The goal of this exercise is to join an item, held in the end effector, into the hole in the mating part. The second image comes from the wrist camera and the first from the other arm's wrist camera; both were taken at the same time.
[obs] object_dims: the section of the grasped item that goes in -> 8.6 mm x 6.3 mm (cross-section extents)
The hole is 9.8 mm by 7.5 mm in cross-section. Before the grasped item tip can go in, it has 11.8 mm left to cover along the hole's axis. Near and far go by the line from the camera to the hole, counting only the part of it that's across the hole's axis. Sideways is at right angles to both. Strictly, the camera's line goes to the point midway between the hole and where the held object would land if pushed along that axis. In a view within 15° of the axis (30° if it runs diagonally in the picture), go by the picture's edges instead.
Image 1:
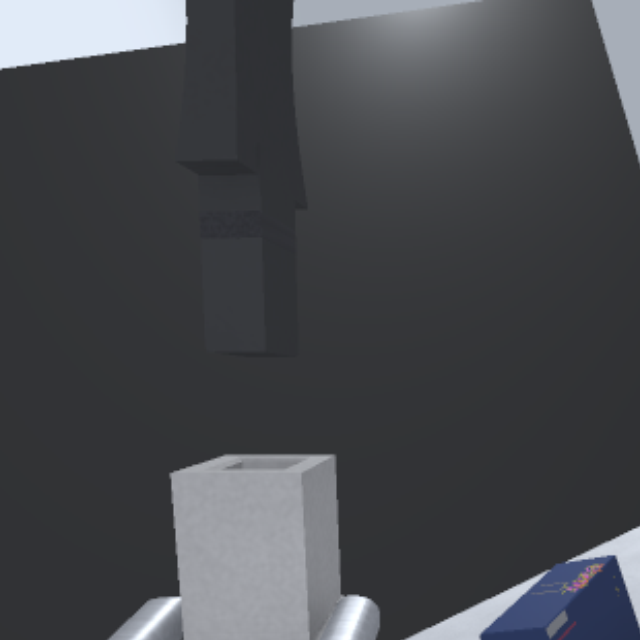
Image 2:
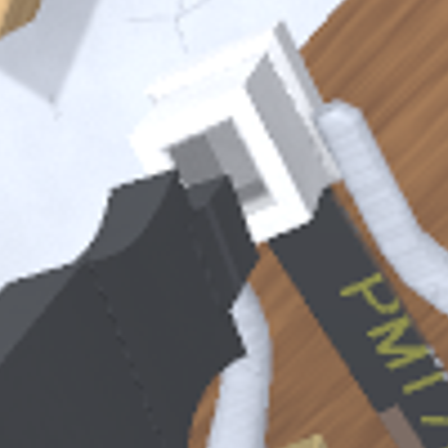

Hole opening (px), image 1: (260, 463)
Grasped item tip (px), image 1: (254, 354)
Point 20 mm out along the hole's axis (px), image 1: (249, 276)
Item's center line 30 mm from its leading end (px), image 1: (244, 52)
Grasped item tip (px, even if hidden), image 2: (214, 224)
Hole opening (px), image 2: (220, 179)
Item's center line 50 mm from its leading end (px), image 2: (83, 410)
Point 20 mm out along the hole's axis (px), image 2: (186, 237)
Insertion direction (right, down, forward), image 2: [-0.01, -0.34, 0.94]
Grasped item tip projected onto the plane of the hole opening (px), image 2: (232, 190)
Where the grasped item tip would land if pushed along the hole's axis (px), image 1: (260, 465)

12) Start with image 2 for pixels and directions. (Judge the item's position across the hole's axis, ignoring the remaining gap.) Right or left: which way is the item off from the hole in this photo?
It's off to the right.

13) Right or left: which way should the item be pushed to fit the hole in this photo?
It should be pushed to the left.

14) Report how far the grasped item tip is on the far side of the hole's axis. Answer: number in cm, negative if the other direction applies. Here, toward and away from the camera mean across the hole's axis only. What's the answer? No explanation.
0.0

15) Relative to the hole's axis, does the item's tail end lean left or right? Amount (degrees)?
Left, 2°

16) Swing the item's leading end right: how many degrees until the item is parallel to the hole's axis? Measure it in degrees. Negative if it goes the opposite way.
-2

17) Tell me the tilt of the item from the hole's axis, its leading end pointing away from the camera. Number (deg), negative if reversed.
2

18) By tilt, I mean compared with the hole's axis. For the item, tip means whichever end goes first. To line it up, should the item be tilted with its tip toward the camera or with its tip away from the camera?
Tilt it 2° with its tip toward the camera.

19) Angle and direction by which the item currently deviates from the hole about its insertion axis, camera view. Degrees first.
7° clockwise

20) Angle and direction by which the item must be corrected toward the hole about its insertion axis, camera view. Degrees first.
7° counterclockwise
